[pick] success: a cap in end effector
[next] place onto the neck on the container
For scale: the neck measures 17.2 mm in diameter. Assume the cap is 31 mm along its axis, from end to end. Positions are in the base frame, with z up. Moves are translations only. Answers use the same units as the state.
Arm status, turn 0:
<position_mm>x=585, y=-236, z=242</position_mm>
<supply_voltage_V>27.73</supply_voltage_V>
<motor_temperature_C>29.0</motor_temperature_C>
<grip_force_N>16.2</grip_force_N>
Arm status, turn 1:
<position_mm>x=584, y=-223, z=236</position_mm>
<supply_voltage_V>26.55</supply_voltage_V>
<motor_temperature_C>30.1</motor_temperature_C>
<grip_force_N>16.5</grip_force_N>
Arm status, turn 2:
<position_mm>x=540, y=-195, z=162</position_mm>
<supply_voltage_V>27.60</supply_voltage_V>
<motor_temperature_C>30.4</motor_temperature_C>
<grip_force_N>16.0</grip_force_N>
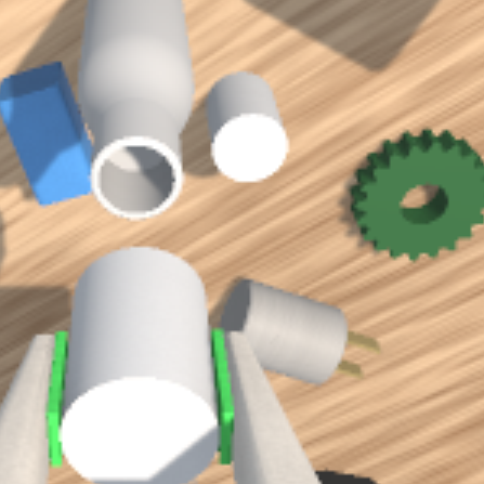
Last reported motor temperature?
30.4 C
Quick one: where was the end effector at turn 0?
x=585, y=-236, z=242
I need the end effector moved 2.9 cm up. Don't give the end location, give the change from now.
x=0, y=0, z=29
